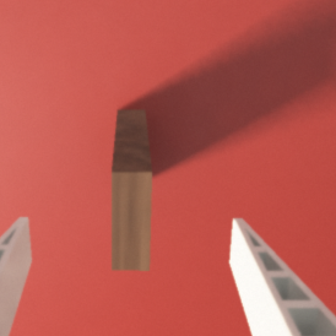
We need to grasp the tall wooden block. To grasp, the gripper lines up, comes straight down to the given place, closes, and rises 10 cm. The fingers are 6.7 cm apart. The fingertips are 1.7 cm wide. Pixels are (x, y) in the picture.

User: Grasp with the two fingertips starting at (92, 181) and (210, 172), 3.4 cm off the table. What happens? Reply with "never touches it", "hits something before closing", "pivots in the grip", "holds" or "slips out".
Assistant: holds
